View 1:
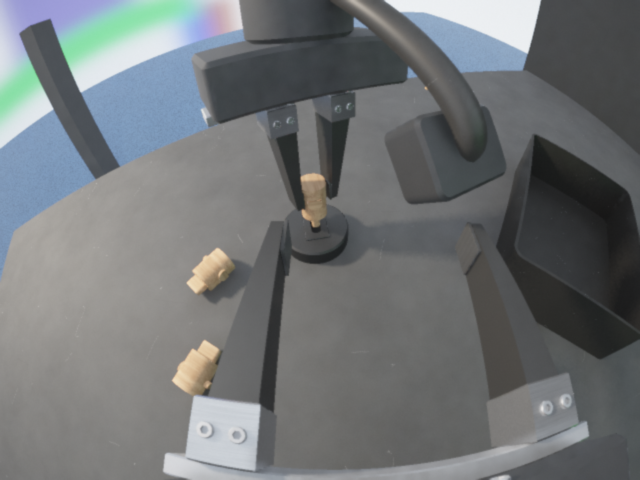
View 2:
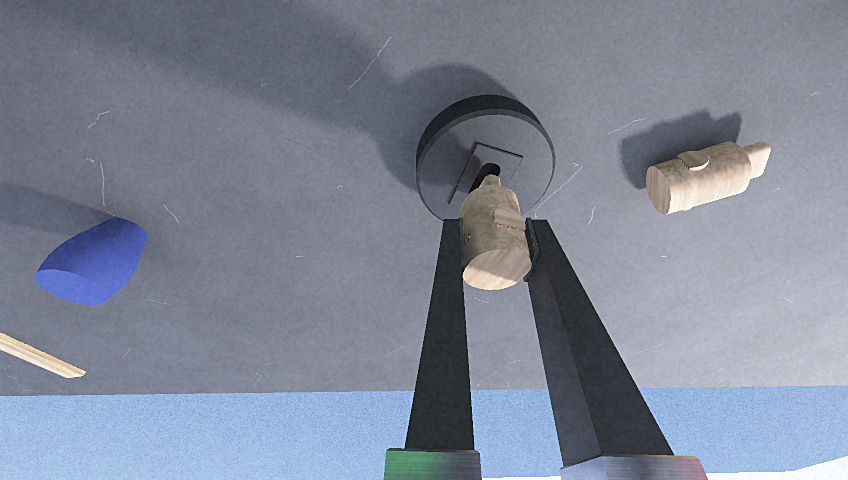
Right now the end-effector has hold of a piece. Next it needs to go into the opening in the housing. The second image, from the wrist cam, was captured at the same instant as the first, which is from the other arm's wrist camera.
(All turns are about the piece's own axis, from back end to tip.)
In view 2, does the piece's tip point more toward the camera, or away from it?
Away

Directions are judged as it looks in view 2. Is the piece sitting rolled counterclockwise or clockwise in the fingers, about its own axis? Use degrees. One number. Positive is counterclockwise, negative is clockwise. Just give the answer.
-19
